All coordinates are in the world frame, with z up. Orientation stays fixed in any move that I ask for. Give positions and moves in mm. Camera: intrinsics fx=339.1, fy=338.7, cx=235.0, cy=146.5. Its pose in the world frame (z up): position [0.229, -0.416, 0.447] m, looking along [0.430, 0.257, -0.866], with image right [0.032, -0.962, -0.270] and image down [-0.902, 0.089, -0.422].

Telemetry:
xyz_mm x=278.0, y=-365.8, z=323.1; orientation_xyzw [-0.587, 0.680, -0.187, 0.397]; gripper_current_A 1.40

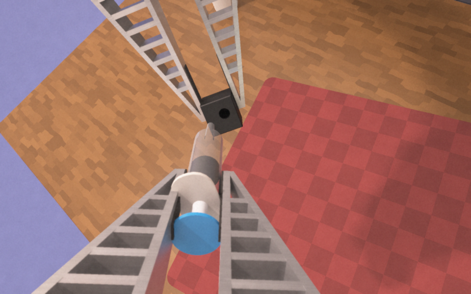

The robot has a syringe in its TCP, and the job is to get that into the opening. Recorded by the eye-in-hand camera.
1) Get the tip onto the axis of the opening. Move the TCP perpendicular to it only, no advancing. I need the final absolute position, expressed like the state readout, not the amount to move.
x=278.2, y=-372.6, z=321.0
